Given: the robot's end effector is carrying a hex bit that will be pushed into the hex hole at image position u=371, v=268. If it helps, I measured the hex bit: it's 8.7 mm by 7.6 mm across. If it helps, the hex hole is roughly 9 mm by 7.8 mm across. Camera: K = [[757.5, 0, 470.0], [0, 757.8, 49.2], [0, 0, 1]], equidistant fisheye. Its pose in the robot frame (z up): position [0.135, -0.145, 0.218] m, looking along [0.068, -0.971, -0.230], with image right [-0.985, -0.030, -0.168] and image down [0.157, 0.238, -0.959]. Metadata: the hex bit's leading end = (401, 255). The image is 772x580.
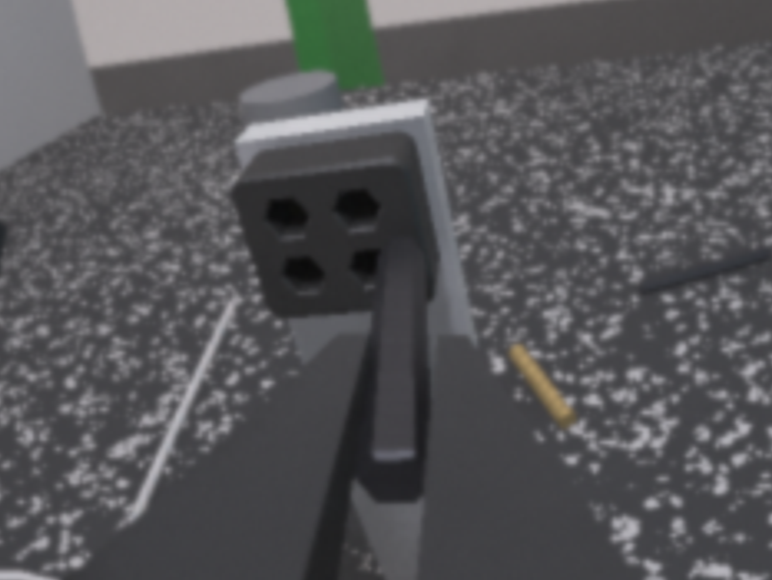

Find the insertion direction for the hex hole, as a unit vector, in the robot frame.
[0.00, -1.00, 0.00]
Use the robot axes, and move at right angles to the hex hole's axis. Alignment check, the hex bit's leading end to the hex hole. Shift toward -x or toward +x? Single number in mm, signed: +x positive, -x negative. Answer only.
7
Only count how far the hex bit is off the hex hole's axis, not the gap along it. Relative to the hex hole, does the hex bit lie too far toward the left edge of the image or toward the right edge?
It lies too far toward the right edge.
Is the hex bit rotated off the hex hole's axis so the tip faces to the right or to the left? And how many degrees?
left, 4°
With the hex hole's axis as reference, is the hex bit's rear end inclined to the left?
no
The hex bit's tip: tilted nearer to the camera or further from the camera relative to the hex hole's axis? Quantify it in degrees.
further, 9°
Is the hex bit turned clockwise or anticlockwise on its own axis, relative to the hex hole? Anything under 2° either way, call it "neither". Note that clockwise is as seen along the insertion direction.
clockwise
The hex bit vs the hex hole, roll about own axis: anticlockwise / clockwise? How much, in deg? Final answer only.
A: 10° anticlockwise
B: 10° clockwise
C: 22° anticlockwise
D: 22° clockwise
B
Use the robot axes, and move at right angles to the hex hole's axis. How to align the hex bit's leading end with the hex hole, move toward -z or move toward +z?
-z
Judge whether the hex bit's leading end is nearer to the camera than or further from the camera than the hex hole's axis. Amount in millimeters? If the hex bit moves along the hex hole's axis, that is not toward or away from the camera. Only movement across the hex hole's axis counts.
nearer, 6 mm
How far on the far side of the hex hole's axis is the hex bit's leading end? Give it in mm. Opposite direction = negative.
-6
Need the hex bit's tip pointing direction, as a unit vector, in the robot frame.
[0.12, -0.99, -0.12]
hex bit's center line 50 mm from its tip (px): (397, 394)
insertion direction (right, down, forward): [0.03, -0.24, 0.97]
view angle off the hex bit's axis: 21°
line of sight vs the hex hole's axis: 32°
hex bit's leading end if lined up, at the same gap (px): (370, 273)
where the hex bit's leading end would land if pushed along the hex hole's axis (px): (402, 251)
